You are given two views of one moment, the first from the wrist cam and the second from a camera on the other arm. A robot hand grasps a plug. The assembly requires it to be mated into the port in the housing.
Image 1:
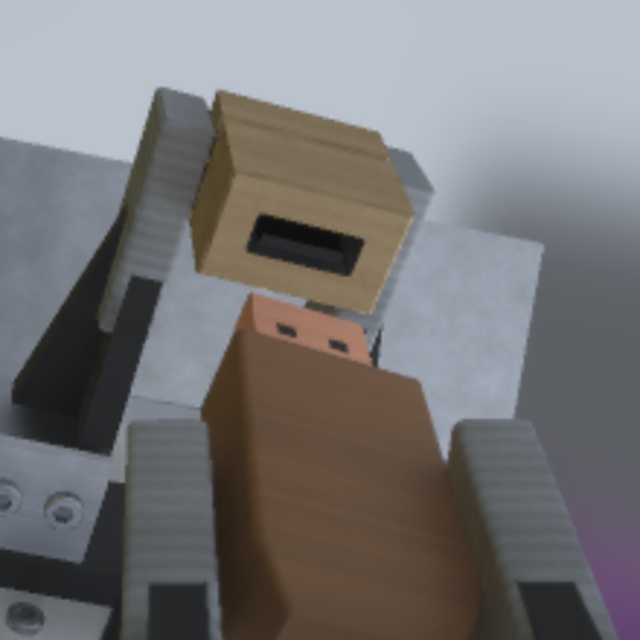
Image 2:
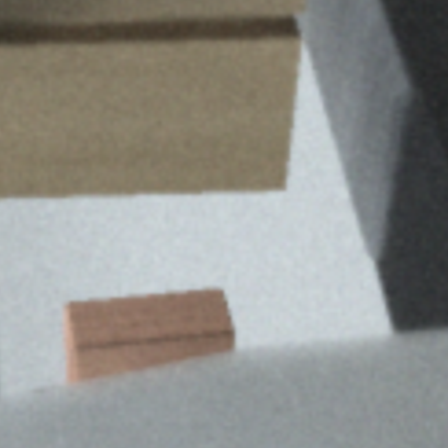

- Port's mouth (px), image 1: (305, 245)
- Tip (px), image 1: (298, 325)
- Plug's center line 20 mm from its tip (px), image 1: (319, 446)
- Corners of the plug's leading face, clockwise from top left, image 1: (249, 290), (363, 324), (345, 360), (233, 327)
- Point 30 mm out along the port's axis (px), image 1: (349, 403)
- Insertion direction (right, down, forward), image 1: [-0.06, -0.53, 0.85]
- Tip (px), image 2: (148, 316)
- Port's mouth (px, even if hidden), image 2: (114, 129)
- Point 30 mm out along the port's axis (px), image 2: (98, 432)
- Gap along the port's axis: 17.7 mm
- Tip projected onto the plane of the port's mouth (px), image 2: (161, 129)
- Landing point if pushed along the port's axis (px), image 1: (277, 239)
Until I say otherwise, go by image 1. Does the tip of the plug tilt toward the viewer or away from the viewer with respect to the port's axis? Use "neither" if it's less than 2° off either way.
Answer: neither
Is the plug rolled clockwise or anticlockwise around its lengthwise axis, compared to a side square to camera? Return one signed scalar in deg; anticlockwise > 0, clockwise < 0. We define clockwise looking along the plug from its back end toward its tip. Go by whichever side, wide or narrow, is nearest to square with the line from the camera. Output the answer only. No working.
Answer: -30
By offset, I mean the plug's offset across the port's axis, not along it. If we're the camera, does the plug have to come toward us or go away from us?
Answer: away from us
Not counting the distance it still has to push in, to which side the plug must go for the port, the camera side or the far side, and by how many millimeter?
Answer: To the far side, 1.6 mm.
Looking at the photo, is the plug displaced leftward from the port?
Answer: Yes
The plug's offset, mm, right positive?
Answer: -2.8 mm
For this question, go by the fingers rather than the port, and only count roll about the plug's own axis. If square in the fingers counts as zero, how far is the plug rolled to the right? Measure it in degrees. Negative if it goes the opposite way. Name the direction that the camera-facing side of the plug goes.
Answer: 19
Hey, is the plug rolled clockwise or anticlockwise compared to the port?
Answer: Clockwise
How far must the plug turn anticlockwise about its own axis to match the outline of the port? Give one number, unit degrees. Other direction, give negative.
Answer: 2
